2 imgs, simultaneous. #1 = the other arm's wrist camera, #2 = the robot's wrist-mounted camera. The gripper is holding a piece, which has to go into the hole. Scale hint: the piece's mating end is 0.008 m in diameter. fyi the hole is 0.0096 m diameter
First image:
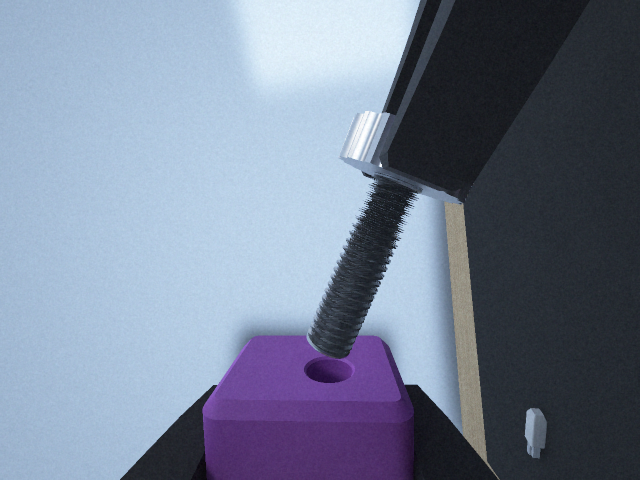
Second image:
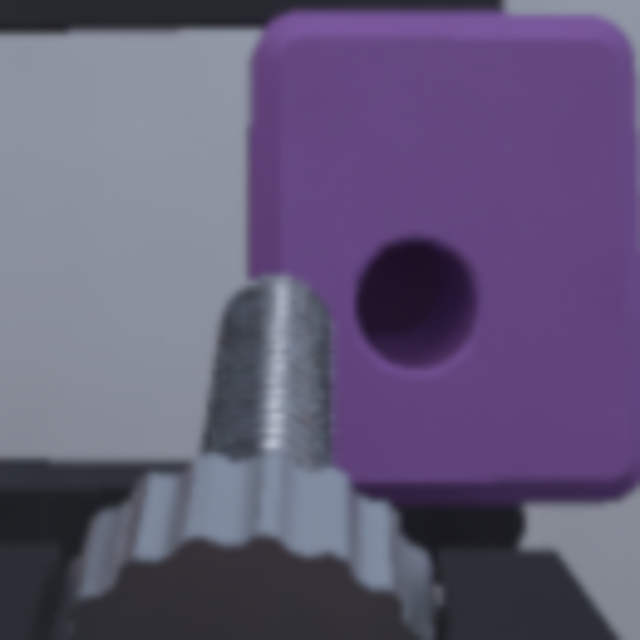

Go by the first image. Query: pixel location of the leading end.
[327, 344]
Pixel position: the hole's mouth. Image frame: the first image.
[329, 368]
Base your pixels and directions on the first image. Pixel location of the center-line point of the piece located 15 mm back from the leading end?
[362, 263]
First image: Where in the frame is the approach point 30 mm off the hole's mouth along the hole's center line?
[326, 224]
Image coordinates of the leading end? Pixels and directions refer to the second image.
[276, 325]
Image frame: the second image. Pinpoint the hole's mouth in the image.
[417, 305]
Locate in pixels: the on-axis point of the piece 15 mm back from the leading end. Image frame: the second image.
[265, 456]
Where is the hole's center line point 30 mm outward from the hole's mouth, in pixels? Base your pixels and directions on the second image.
[488, 366]
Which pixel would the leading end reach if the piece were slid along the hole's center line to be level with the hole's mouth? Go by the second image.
[270, 307]
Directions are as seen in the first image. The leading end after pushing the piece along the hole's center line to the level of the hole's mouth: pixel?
[328, 403]
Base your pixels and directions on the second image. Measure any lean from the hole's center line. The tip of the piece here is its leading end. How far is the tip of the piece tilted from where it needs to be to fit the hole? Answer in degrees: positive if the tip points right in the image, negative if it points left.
+5°
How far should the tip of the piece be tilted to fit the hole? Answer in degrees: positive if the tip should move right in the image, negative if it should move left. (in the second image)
-5°
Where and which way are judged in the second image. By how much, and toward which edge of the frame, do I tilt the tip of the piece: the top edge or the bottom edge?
23° toward the bottom edge
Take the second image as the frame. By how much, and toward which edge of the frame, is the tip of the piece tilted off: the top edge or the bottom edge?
23° toward the top edge
